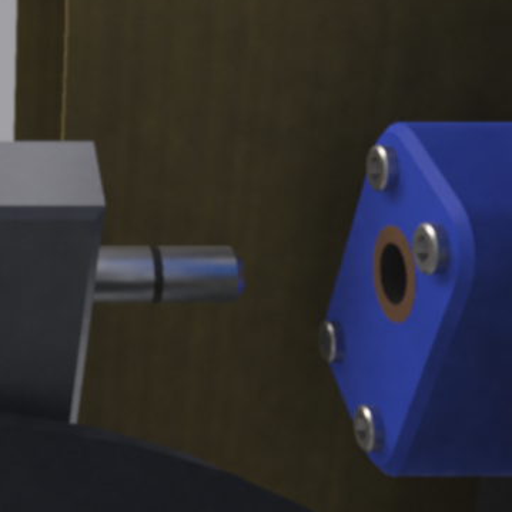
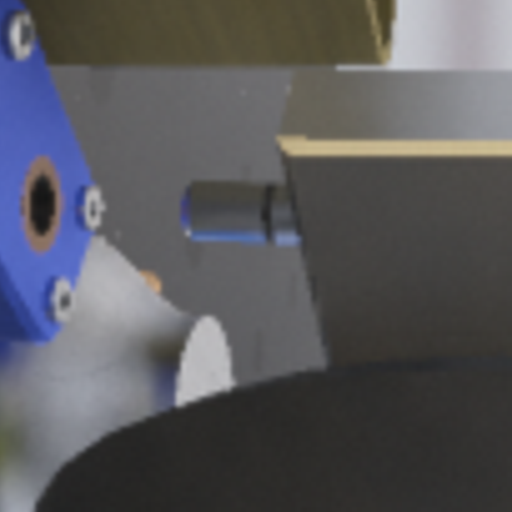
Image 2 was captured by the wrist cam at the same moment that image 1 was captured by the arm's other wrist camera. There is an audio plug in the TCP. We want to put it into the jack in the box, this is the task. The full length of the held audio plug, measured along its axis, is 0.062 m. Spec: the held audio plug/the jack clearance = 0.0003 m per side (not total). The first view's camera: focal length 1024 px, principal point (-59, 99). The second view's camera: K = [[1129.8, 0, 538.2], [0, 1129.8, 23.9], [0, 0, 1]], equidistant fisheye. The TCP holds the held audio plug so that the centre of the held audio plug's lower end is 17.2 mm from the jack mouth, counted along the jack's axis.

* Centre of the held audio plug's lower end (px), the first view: (238, 274)
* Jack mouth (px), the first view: (393, 273)
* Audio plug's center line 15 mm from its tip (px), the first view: (103, 274)
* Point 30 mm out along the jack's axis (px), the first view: (123, 273)
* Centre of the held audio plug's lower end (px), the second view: (187, 210)
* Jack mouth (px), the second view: (41, 204)
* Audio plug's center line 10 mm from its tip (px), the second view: (278, 212)
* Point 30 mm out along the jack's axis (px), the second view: (304, 214)
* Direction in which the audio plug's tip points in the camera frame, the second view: [-1.00, 0.00, 0.00]
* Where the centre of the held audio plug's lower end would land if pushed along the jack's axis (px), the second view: (41, 203)
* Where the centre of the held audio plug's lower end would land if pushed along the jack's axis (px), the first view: (393, 274)

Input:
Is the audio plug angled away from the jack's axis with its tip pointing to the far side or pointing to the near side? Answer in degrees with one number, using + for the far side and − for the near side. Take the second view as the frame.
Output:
0

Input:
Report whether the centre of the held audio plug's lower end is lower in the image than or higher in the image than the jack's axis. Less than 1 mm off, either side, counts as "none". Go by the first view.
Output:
none
